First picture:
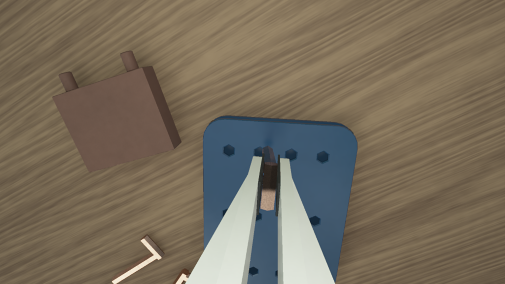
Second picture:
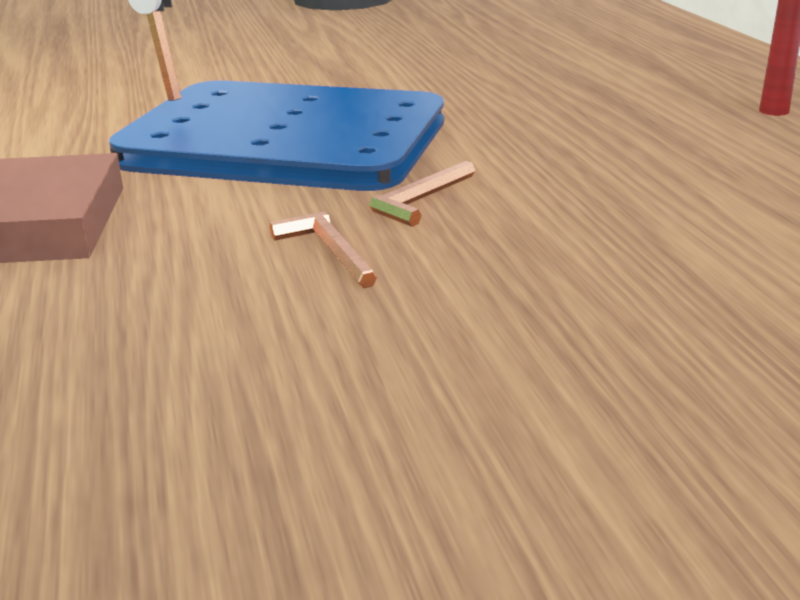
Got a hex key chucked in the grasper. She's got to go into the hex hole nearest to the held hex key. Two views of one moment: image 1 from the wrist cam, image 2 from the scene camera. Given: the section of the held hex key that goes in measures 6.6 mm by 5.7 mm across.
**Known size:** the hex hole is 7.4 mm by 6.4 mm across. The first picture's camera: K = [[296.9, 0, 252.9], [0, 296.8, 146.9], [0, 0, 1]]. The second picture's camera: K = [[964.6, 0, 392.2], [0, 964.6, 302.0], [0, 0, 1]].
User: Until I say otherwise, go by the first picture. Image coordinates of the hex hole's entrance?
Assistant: (259, 153)

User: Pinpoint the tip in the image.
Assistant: (267, 150)

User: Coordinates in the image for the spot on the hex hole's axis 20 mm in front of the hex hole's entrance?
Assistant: (257, 164)

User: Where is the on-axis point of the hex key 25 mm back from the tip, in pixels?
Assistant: (268, 159)

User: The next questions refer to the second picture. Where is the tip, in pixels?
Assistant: (175, 99)

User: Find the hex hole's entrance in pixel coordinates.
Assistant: (181, 119)

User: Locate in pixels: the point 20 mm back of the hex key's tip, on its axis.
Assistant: (163, 52)

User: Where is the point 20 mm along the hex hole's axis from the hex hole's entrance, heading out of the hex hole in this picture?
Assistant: (174, 73)

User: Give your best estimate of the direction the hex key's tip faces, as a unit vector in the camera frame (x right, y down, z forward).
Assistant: [0.16, 0.90, 0.40]

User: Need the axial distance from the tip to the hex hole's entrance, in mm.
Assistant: 7.3

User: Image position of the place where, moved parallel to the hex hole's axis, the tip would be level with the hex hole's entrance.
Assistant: (177, 115)

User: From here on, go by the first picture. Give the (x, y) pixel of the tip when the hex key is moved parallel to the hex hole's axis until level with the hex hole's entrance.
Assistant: (267, 147)

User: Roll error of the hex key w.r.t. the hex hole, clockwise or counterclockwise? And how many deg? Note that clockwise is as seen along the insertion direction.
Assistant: 2° clockwise

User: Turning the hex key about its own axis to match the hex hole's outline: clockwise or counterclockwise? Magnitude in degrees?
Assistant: 2° counterclockwise

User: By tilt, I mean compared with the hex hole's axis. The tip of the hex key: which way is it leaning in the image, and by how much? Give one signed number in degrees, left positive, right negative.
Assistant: 2°

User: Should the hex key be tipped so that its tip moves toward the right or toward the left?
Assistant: Its tip should move toward the right.

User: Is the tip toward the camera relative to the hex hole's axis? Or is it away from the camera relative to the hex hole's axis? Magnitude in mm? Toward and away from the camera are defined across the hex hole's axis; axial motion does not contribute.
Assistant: 4.6 mm toward

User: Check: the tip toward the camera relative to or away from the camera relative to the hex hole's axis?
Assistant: Toward

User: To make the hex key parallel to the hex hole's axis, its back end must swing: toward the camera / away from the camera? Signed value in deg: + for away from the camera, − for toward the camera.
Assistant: +9
